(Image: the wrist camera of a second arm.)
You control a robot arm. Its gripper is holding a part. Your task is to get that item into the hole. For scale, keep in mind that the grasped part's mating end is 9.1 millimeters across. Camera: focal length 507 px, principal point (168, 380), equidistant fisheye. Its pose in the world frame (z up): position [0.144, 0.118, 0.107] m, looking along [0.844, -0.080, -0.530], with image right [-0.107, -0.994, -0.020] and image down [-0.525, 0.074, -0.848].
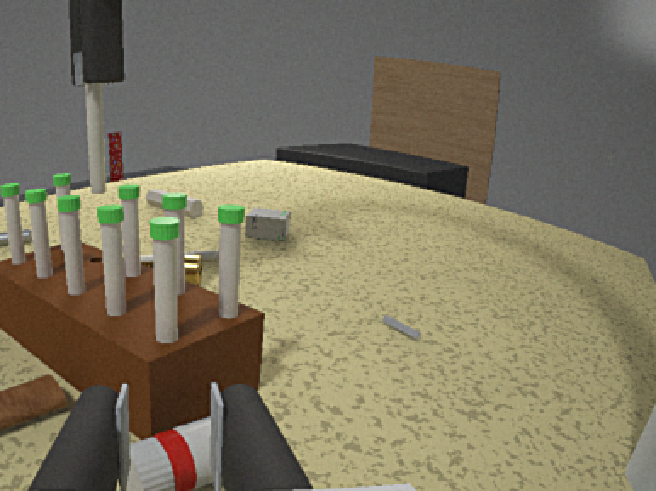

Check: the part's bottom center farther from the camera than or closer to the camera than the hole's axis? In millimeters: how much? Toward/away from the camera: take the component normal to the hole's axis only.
Can't tell exactly from this view: probably between 5 mm closer and 9 mm farther. I'd look again from closer, or from another side.
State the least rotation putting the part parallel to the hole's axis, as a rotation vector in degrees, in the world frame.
[0, -1, 0]
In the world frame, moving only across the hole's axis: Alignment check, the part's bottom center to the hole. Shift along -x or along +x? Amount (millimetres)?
Unclear from this view: probably between 5 mm -x and 9 mm +x. A closer look or another angle would help.
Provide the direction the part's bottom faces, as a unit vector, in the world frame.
[-0.02, 0.00, -1.00]
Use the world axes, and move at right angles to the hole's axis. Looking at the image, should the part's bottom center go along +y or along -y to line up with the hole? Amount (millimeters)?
+y, 4 mm
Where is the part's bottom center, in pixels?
(98, 192)
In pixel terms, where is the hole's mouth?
(97, 259)
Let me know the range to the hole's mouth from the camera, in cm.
31.0 cm
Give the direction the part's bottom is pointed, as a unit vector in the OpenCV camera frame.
[0.02, 0.86, 0.51]
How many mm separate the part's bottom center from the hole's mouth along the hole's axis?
42 mm
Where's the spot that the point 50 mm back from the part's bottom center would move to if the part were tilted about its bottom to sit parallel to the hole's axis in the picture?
(94, 107)
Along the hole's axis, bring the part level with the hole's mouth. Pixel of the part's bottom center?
(103, 259)
